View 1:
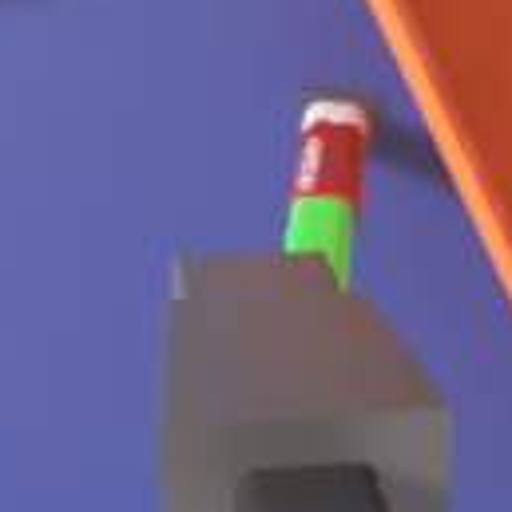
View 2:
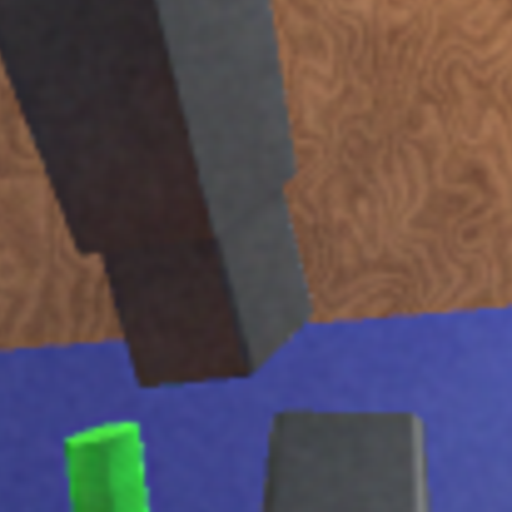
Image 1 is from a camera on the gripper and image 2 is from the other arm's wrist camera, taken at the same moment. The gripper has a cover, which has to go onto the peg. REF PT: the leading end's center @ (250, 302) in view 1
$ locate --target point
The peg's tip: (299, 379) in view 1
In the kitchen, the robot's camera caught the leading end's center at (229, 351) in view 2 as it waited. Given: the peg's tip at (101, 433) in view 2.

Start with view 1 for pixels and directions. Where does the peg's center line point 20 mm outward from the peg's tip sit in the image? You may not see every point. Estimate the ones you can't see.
(288, 453)
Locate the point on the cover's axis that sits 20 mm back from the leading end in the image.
(274, 385)
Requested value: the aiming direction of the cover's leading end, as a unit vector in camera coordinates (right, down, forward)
[-0.19, -0.50, 0.84]
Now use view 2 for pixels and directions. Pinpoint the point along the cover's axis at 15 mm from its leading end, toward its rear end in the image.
(187, 196)
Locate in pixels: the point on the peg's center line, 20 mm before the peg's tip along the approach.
(76, 219)
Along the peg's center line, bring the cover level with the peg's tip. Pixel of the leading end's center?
(236, 421)
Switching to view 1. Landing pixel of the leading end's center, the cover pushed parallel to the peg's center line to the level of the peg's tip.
(255, 281)
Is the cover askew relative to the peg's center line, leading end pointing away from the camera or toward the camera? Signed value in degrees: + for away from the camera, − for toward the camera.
-2
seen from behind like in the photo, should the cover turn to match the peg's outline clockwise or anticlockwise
clockwise
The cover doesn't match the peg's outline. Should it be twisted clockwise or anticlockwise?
clockwise
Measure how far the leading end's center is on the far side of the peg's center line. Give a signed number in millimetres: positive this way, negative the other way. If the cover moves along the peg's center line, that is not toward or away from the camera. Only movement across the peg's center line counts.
-10.6
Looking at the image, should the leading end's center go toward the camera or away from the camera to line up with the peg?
away
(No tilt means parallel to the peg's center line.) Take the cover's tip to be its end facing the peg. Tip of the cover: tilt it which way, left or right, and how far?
12° to the right
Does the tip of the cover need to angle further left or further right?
Further right
